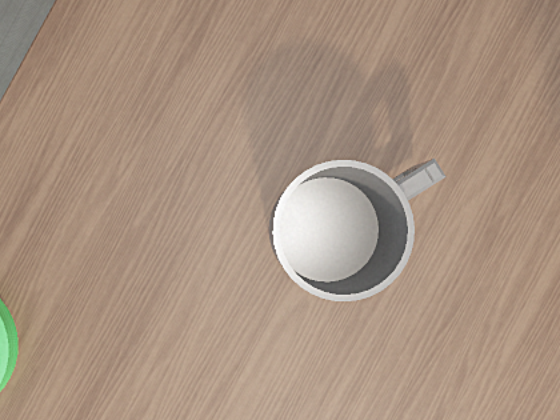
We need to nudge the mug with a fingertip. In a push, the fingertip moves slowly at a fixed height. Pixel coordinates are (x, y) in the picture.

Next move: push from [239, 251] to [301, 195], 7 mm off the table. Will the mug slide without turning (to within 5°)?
No
